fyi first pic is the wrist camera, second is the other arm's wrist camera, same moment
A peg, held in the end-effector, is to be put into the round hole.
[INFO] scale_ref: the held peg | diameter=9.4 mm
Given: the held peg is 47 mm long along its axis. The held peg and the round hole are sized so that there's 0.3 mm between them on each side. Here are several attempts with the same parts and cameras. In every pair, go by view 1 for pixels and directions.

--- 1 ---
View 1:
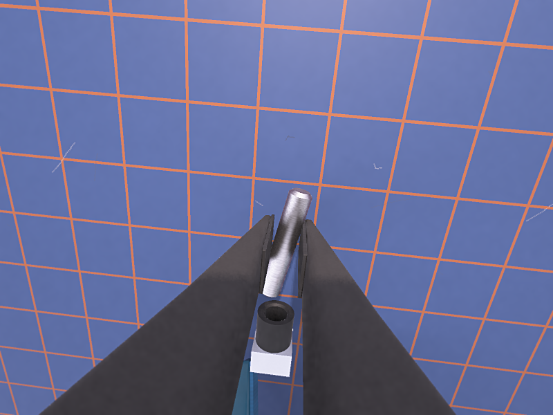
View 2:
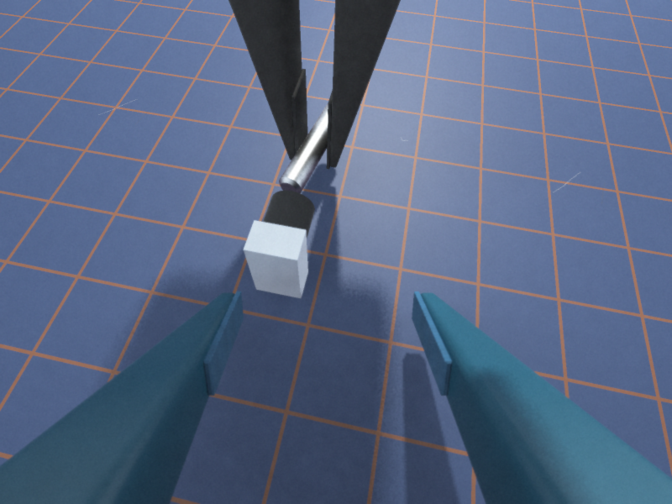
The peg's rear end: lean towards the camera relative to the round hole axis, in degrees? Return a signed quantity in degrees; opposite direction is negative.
0.3
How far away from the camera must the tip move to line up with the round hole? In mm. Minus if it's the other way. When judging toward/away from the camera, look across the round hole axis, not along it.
-1.9
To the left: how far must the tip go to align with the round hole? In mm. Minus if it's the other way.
-3.9

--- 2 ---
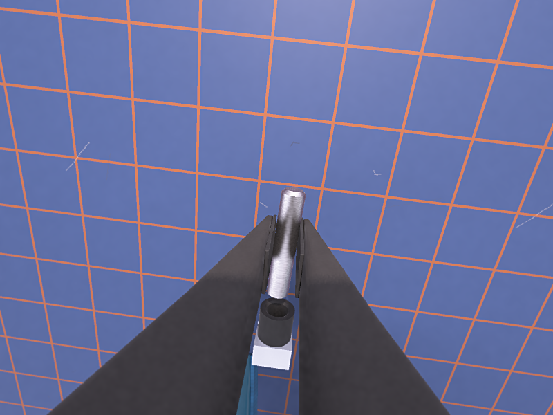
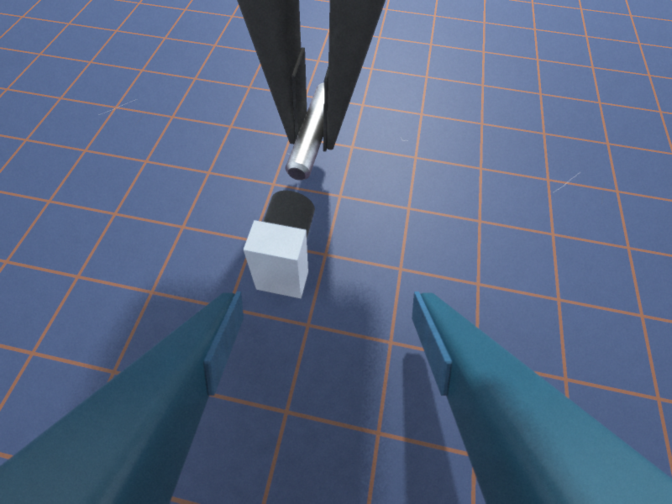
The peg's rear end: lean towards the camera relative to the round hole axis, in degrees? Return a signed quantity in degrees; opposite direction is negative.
0.0
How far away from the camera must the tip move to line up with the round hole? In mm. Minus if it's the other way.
4.5
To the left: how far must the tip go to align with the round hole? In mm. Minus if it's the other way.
-1.1

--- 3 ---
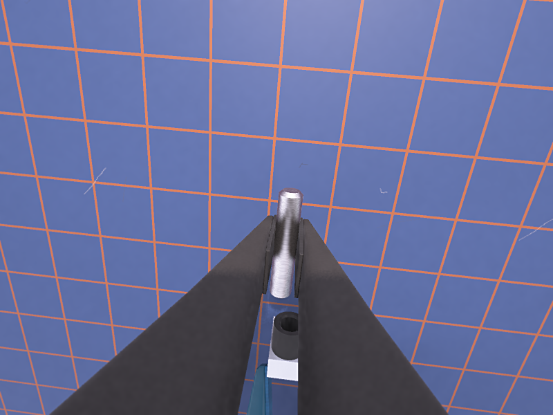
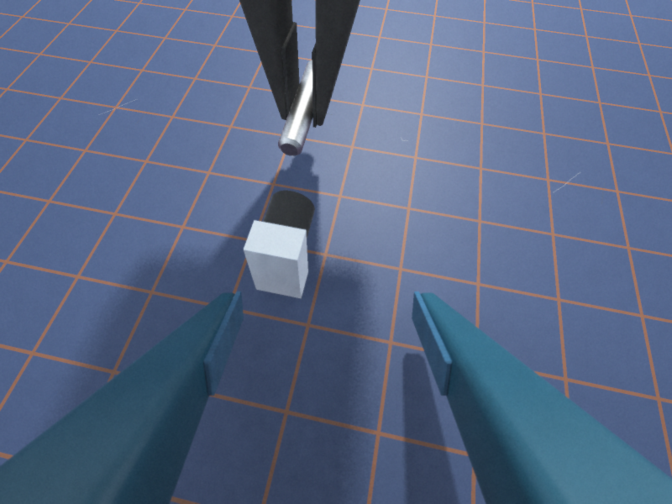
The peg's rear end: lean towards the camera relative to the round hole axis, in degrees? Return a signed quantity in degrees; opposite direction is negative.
2.0
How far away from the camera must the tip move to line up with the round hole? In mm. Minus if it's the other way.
6.2
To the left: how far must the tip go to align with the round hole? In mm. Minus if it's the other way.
-6.2

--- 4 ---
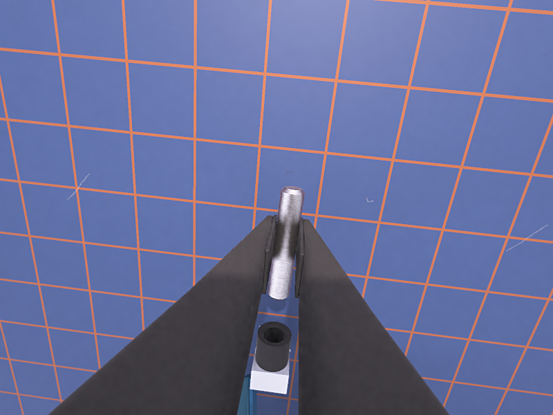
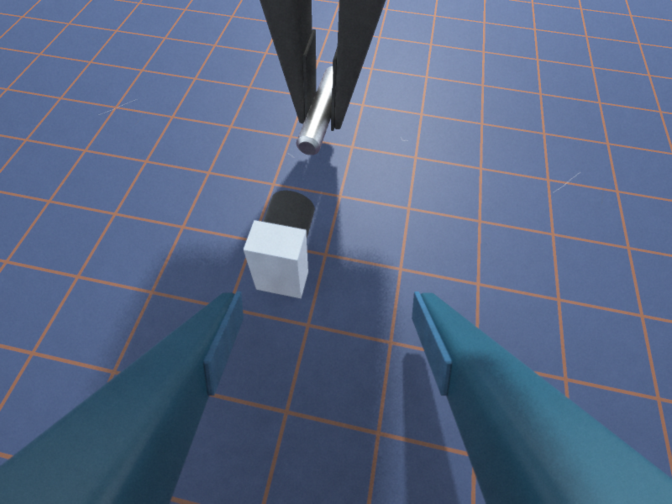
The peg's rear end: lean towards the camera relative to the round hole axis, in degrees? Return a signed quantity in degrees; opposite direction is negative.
-1.8
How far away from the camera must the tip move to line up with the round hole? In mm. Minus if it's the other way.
4.4
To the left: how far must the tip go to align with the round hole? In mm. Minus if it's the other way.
-0.4

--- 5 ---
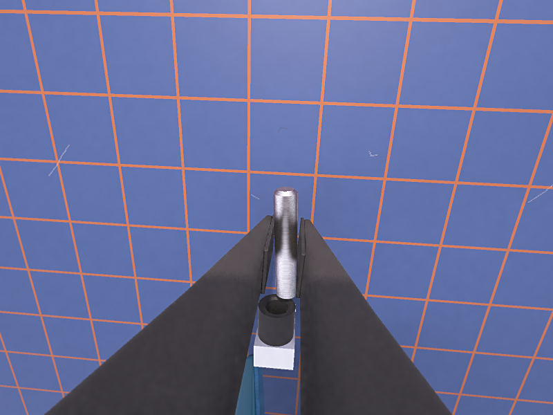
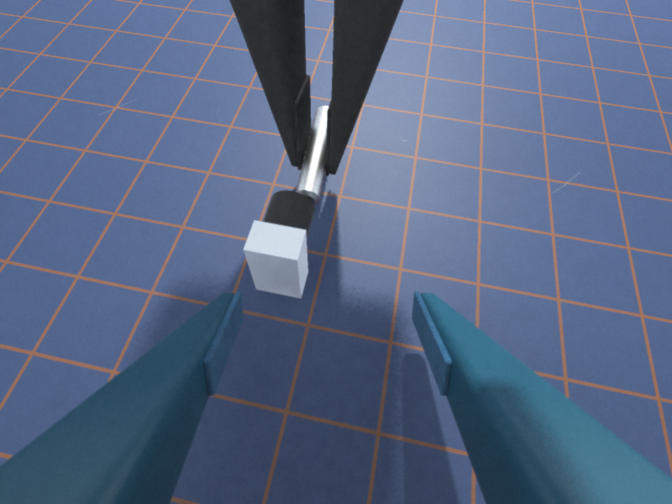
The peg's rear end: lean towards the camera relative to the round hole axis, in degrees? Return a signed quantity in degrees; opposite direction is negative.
0.3
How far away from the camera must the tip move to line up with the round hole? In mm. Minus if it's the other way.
-1.8
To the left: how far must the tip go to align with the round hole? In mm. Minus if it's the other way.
4.0

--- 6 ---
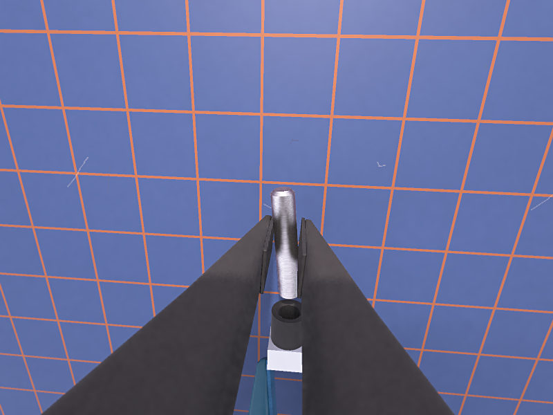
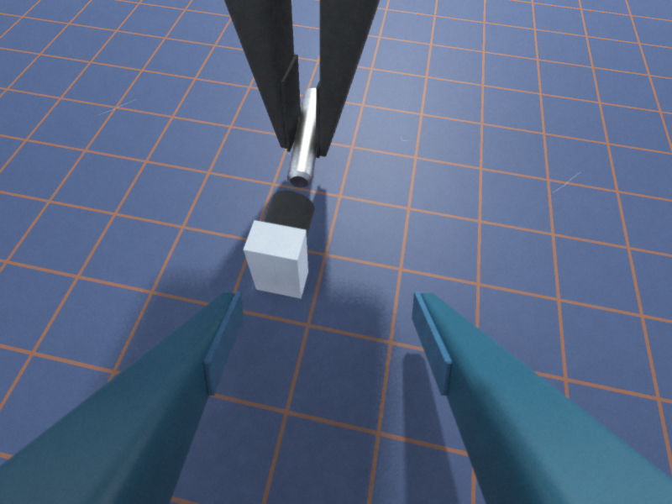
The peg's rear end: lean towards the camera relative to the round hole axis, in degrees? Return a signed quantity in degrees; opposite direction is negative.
0.6
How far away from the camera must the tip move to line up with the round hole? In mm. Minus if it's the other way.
1.6
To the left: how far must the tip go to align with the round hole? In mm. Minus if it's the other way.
0.0
